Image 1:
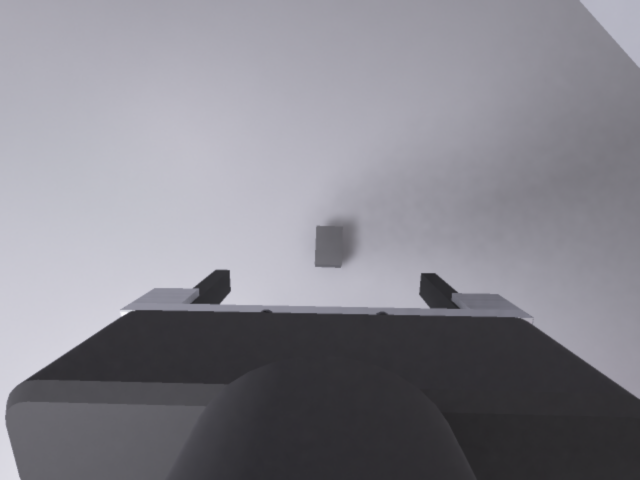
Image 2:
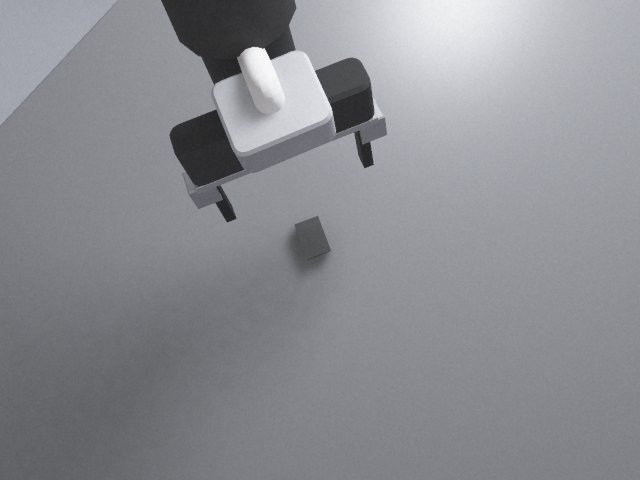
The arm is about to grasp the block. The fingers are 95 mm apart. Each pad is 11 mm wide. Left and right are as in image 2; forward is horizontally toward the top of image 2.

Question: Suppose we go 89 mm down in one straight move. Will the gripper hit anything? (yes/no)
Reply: yes
